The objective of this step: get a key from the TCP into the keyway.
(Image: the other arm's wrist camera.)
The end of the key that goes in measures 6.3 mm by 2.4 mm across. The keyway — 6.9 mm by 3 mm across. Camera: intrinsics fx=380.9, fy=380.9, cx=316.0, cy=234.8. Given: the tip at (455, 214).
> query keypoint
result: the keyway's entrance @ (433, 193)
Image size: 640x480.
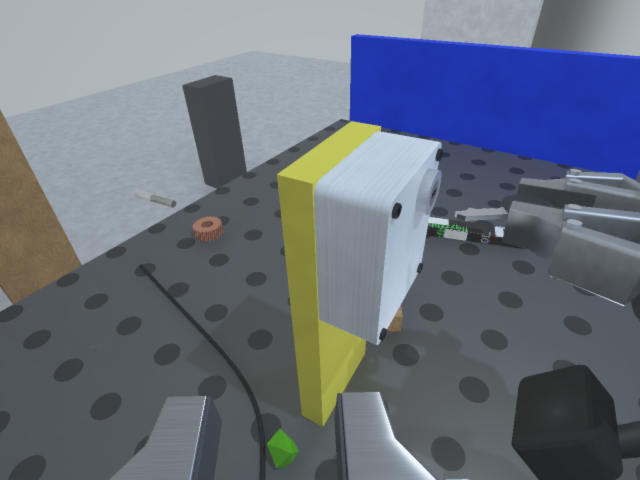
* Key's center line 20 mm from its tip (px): (502, 212)
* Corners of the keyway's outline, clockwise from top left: (436, 186), (435, 192), (431, 199), (432, 193)
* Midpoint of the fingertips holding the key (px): (512, 207)
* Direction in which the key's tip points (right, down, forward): [-1.00, 0.06, -0.02]
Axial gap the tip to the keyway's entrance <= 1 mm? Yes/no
No
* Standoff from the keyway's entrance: 12.0 mm
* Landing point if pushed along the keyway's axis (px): (428, 207)
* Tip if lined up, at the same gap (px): (461, 199)
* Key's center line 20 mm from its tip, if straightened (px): (505, 227)
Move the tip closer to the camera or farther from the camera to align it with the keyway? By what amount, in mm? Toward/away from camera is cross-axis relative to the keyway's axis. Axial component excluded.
Unclear from this view: probably between 5.0 mm closer and 5.0 mm farther. I'd look again from closer, or from another side.
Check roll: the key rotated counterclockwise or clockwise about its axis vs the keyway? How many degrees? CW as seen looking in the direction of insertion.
Unclear from this view: probably between 7° clockwise and 25° counterclockwise. A closer look or another angle would help.
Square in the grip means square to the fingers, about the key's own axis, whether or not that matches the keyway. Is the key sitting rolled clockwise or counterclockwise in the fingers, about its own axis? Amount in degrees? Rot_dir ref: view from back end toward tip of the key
Unclear from this view: probably between 5° clockwise and 27° counterclockwise. A closer look or another angle would help.
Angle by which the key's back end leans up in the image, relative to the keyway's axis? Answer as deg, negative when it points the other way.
17
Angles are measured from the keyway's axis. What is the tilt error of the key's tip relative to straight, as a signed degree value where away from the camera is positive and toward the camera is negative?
-29°
